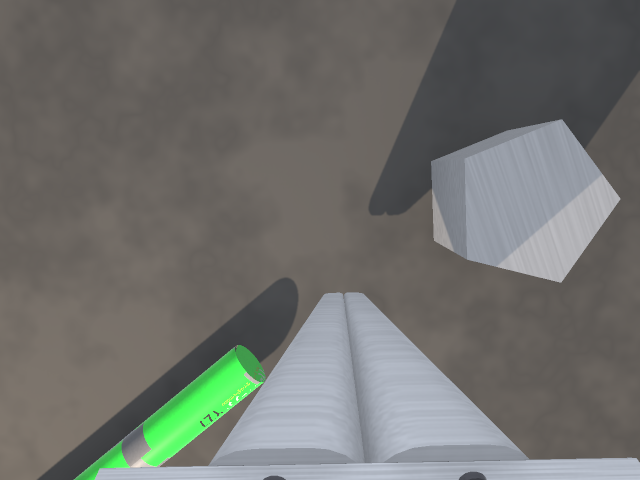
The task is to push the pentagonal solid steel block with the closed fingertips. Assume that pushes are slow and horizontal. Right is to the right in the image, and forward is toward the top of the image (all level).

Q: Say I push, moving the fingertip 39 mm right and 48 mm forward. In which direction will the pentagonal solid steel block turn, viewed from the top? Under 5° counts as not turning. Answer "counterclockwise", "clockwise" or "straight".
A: clockwise

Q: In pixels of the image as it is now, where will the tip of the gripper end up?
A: [469, 148]

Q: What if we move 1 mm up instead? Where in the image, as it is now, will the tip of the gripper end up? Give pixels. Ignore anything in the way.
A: [343, 299]

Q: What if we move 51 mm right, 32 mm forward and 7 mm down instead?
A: [495, 199]

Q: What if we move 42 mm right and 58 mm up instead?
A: [565, 371]
